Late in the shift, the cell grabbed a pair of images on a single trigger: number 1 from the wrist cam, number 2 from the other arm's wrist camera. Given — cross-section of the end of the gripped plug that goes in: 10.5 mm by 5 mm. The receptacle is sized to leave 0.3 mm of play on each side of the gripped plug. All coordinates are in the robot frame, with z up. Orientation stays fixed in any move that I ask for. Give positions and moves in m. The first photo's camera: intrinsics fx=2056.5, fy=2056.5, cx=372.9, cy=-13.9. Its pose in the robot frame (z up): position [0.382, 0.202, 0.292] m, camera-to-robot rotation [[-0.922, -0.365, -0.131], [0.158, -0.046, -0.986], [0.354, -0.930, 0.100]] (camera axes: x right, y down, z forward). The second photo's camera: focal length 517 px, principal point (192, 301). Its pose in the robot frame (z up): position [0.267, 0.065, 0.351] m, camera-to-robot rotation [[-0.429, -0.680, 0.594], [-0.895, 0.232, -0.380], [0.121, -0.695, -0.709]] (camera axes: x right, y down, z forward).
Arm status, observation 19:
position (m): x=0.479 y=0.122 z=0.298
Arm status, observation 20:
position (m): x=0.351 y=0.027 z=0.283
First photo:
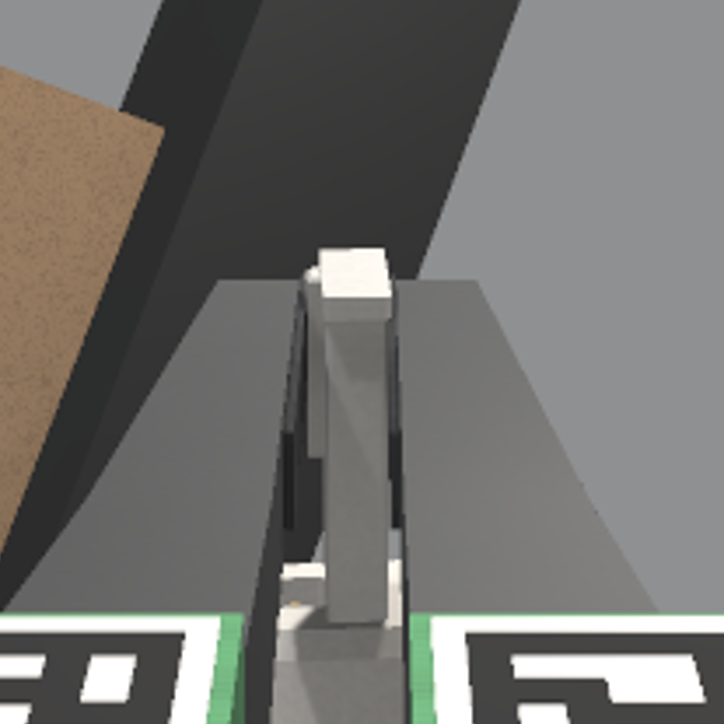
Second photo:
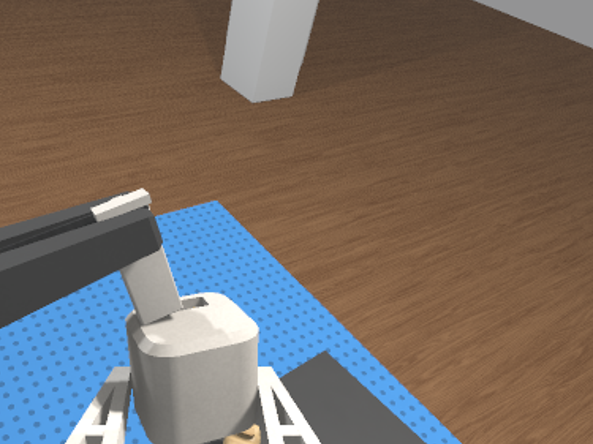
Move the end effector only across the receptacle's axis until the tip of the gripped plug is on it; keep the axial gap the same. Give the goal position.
x=0.355 y=0.019 z=0.281
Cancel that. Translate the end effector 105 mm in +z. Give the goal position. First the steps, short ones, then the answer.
Now at x=0.351 y=0.027 z=0.283
Move by x=0.000 y=0.000 z=0.105
x: 0.351 + 0.000 = 0.351
y: 0.027 + 0.000 = 0.027
z: 0.283 + 0.105 = 0.388
Answer: x=0.351 y=0.027 z=0.388
